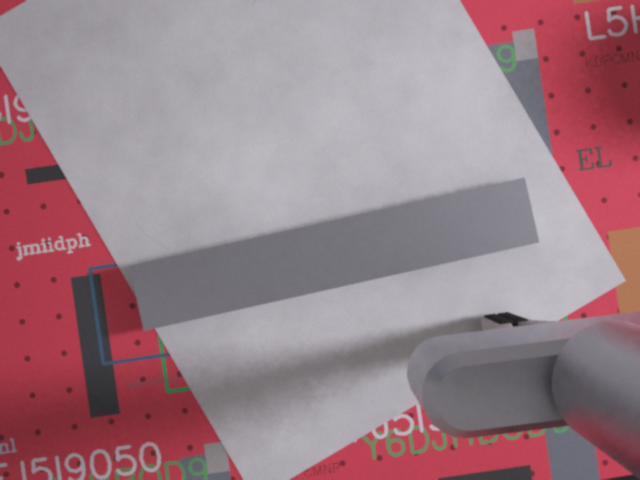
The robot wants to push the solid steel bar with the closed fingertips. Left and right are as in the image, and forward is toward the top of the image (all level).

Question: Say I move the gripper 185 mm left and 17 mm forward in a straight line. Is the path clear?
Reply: No
